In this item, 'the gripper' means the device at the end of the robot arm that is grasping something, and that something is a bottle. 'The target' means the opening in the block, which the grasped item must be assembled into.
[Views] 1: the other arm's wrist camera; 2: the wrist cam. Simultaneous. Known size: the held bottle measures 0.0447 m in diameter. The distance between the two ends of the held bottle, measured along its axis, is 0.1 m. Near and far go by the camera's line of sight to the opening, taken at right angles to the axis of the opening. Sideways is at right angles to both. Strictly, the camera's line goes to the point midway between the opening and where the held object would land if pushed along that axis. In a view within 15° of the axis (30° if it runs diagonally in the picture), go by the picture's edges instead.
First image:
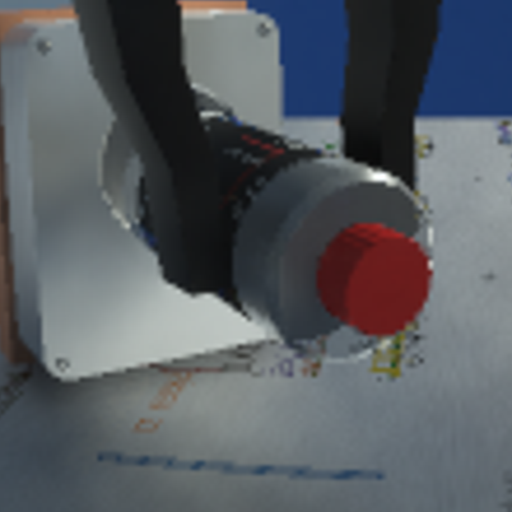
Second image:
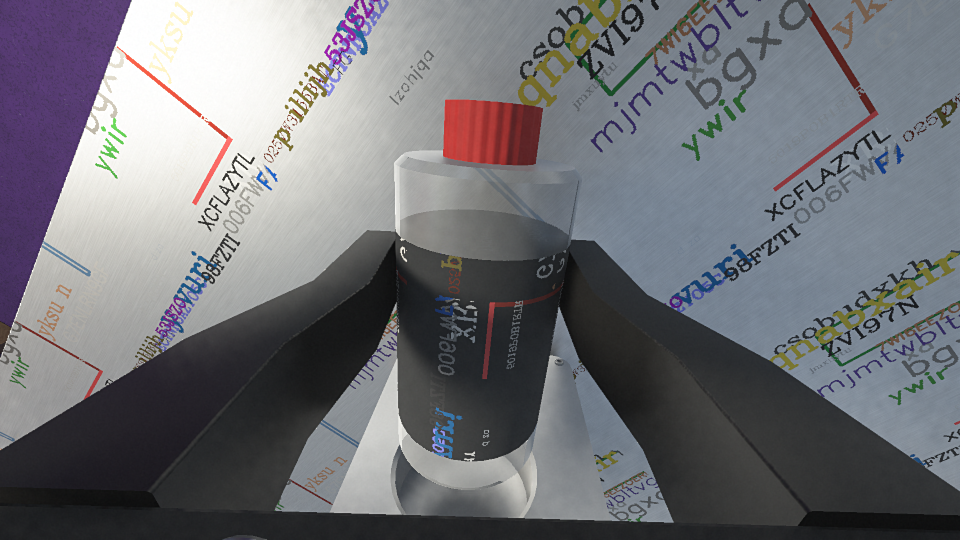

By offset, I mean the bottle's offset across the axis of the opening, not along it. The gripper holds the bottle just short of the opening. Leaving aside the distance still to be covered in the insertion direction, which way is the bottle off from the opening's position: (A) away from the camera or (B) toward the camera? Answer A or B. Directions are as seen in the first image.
A
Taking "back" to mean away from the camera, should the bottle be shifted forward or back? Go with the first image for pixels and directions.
forward
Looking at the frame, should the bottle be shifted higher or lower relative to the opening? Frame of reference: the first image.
Higher
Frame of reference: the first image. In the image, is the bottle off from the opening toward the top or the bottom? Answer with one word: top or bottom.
bottom
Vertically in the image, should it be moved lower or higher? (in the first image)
Higher
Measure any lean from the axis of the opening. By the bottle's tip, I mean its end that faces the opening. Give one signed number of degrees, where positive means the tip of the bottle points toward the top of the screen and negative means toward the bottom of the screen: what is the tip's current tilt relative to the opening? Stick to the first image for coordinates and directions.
3
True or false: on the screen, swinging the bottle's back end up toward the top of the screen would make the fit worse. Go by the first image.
False
